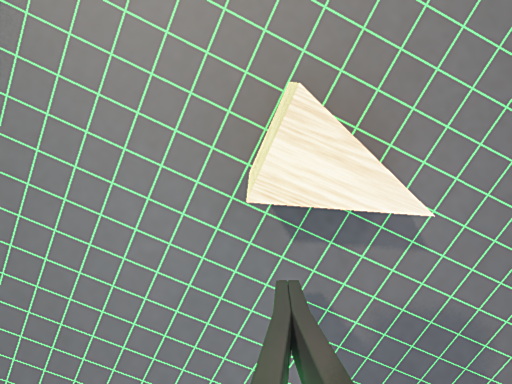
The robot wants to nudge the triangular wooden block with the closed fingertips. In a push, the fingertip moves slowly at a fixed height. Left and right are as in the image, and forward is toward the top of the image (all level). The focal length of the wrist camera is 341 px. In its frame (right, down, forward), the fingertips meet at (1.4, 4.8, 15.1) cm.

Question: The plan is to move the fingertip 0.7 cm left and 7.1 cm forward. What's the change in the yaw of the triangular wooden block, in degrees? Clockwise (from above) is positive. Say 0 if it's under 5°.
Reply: 50
